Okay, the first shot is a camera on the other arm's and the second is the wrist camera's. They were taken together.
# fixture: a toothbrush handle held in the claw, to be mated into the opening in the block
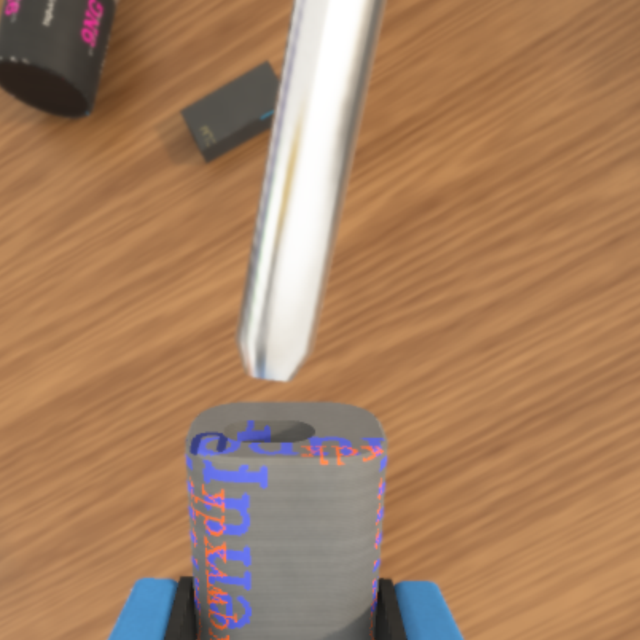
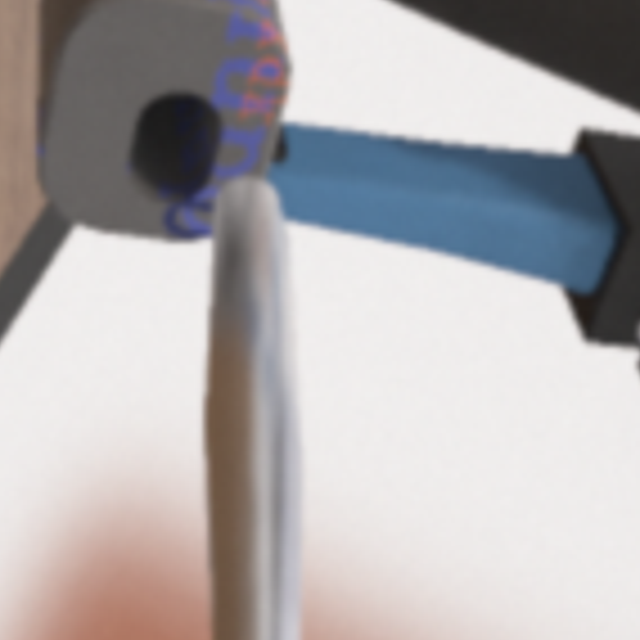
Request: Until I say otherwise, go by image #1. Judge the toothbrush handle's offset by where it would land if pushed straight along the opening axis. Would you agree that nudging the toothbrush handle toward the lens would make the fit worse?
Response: Yes
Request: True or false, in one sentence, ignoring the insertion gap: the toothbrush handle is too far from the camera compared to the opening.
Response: False, it is not too far from the camera.
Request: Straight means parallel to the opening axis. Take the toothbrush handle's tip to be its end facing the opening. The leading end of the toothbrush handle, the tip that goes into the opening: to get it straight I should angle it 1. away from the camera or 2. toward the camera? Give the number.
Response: 1
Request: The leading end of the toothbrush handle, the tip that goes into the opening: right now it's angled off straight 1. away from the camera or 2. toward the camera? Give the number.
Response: 2
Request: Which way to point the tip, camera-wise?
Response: Away from the camera.
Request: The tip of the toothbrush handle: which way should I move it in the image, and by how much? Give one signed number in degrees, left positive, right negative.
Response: -11°
